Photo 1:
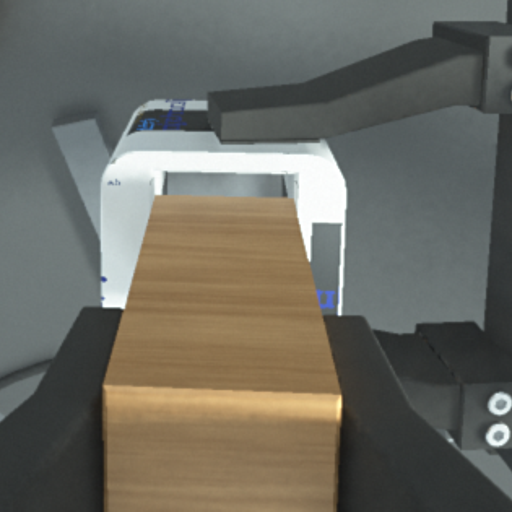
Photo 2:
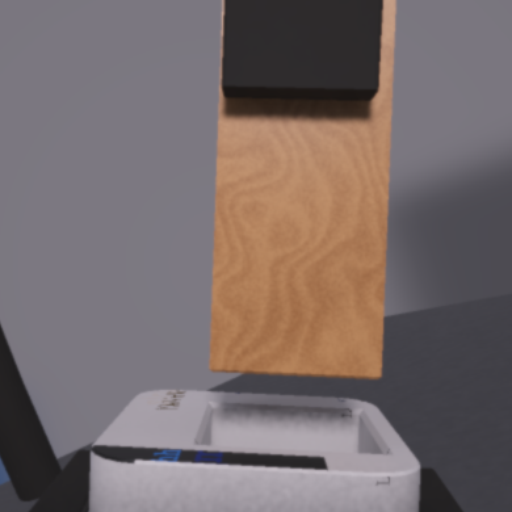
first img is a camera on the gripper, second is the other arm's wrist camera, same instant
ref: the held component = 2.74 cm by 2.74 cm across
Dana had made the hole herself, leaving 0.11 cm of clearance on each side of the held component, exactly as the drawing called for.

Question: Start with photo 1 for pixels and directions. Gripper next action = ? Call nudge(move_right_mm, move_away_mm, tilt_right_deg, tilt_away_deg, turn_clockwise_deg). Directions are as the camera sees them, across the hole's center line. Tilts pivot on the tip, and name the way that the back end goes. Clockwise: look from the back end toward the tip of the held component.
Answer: nudge(0.0, 0.0, 0, 0, 0)
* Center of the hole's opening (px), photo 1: (223, 240)
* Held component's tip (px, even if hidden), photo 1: (223, 260)
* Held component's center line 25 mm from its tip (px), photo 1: (222, 317)
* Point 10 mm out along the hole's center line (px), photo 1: (223, 258)
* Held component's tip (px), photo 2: (290, 362)
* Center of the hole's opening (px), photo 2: (288, 424)
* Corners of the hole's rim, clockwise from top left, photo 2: (212, 402), (359, 410), (386, 453), (199, 443)
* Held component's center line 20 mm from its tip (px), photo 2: (294, 251)
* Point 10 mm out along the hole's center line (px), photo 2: (290, 369)
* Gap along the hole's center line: 11.2 mm
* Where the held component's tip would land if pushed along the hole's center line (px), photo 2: (288, 424)
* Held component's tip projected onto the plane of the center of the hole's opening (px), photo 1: (223, 240)
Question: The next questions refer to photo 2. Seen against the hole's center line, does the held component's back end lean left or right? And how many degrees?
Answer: 0°
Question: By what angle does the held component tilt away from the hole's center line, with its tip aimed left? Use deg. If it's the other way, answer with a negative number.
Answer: 0
